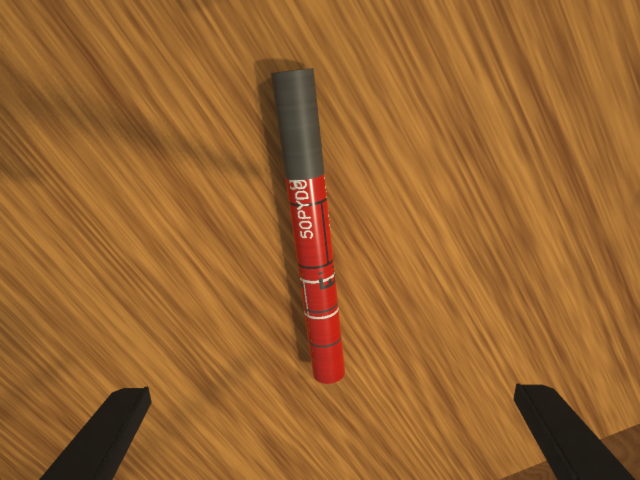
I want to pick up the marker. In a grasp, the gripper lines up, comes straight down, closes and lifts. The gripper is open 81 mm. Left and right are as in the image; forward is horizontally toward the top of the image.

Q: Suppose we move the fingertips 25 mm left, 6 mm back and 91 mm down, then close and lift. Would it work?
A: No.

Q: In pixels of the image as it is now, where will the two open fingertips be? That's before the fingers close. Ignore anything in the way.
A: (172, 252) and (364, 250)
